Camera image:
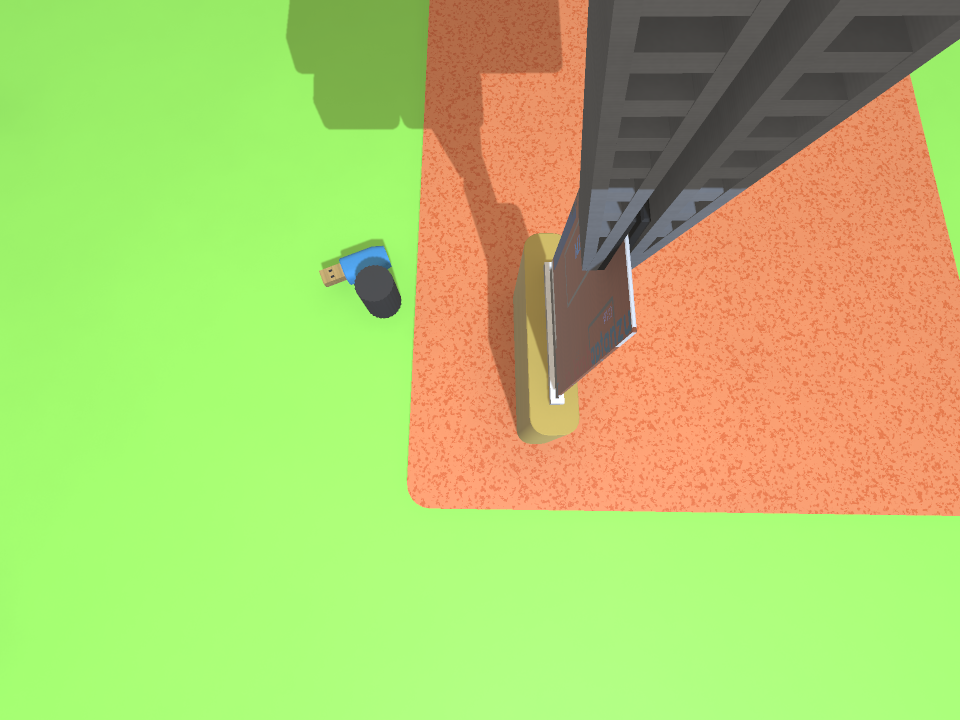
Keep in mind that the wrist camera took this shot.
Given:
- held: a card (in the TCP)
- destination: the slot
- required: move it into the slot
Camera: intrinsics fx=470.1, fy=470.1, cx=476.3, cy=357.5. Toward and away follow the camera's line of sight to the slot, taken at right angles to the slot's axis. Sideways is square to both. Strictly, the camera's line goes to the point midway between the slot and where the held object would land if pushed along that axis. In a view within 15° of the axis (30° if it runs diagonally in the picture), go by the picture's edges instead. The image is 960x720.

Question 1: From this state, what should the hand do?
It's lined up and straight, so guide it straight in.

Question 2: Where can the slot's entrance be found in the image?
(554, 330)

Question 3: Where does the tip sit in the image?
(555, 327)

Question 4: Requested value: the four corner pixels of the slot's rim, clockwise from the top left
(549, 268), (552, 268), (559, 395), (555, 396)

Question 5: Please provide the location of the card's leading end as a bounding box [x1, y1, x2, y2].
[551, 265, 559, 392]

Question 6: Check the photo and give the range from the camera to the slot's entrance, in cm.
18.9 cm

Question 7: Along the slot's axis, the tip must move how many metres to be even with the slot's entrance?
0.0040 m

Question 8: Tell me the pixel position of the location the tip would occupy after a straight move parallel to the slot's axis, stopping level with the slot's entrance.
(553, 330)

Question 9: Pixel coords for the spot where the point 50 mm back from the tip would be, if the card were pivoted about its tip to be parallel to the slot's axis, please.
(584, 274)

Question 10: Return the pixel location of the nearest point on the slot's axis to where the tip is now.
(555, 327)
